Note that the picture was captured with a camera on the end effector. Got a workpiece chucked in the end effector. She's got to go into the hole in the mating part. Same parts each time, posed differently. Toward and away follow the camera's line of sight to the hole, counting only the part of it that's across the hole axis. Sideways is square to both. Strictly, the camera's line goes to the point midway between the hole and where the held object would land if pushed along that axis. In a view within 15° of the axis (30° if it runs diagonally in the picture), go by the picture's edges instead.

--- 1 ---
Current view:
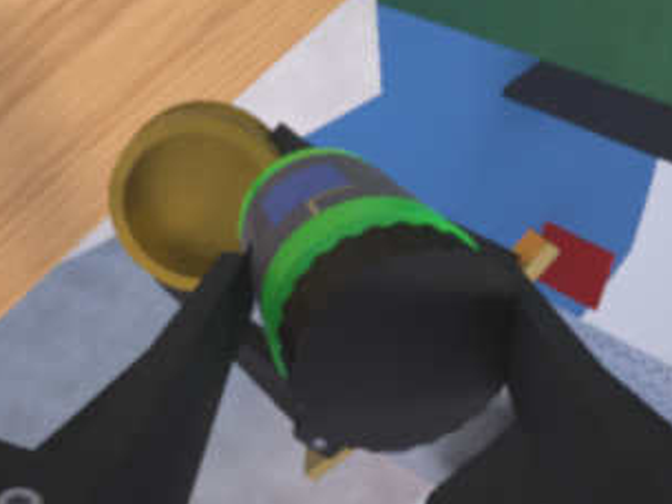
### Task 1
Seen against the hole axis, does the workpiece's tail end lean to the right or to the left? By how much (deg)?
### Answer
right, 9.0 deg

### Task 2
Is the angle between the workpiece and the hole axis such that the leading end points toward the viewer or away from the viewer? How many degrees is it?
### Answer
away, 1.5 deg
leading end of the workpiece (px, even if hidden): (318, 222)

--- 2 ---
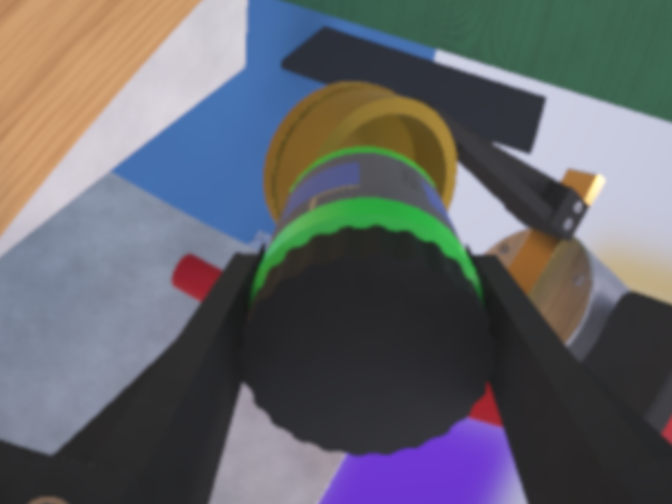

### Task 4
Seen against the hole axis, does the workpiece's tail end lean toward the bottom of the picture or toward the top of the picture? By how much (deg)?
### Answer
down, 15.3 deg

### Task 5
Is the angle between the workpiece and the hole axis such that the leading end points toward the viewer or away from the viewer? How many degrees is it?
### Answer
away, 29.5 deg
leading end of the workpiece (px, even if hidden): (363, 221)
